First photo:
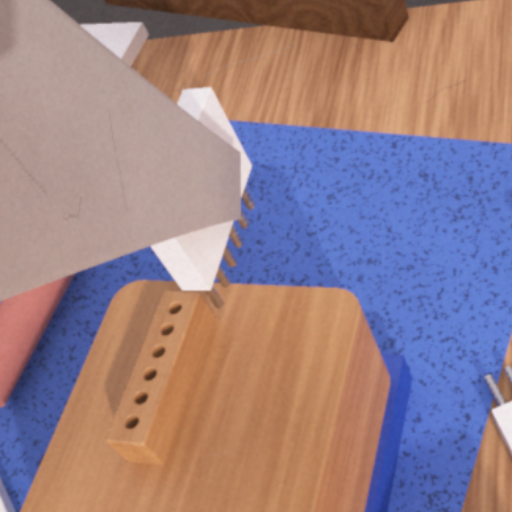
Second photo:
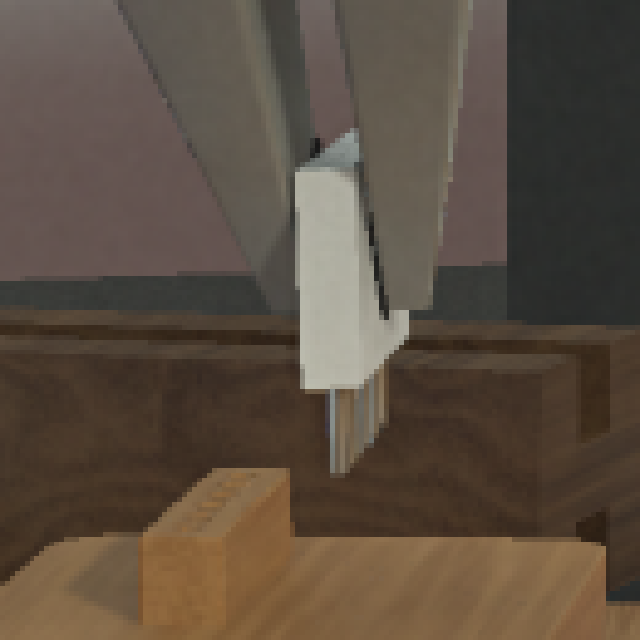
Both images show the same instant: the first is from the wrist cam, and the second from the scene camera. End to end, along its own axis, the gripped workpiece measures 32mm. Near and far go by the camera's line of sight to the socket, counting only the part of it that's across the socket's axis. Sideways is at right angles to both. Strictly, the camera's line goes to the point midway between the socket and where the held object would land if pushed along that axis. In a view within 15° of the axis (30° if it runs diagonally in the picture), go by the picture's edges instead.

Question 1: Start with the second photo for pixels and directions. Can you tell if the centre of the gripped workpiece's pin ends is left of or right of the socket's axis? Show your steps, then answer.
Bottom at (359, 448), socket at (216, 500)
Gap along the axis ≈ 0.2 mm
Pushed straight in, it lands at (359, 450)
Its miss has a component of 143.6 px right
Scale that way ≈ 9.75 px/mm
Offset = 143.6 / 9.75 = 14.7 mm
Answer: Right
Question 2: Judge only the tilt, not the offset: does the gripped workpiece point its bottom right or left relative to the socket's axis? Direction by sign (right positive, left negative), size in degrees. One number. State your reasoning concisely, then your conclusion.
Bottom at (359, 448)
30 mm back along its center line: (351, 169)
If it were straight, that would be at (358, 169)
The difference has a component of 6.4 px left
At about 9.79 px/mm, that's 6.4 / 9.79 = 0.7 mm
Its back end leans asin(0.7 / 30) = 1° that way, so its bottom points right
Answer: +1
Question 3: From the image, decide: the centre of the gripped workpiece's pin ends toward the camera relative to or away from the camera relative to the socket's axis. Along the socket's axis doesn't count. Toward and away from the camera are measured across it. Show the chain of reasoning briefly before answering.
The second photo: bottom at (359, 448), socket at (216, 500)
The first photo: bottom at (235, 253), socket at (154, 362)
Let g be the gap along the axis, d the offset away from the second photo's camera, and s the offset to the right in the second photo
s ≈ 14.7 mm
In the second photo it looks 5.0 mm out along the axis: 0.98 g + 0.2 d = 5.0
In the first photo it looks 26.9 mm across the axis (right is positive): 0.65 d + 0.76 s = 26.9
Solving: g = 0.2 mm, d = 24.2 mm
Answer: Away
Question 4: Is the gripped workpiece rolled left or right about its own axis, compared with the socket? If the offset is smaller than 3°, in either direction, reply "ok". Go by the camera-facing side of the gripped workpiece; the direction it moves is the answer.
ok
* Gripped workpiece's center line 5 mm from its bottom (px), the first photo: (227, 238)
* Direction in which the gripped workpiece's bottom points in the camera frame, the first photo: [0.28, 0.60, 0.75]
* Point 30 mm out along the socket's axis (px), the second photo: (212, 210)
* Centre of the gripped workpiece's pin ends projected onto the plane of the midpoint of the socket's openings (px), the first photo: (236, 253)
